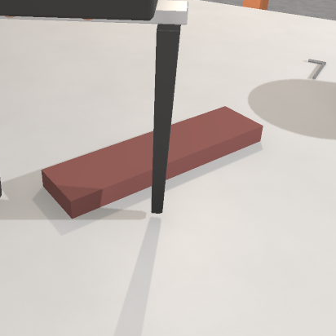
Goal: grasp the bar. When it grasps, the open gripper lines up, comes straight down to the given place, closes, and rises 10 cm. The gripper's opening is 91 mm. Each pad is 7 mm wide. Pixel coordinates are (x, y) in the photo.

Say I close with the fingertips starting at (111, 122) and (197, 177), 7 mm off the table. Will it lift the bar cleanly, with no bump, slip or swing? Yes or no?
Yes
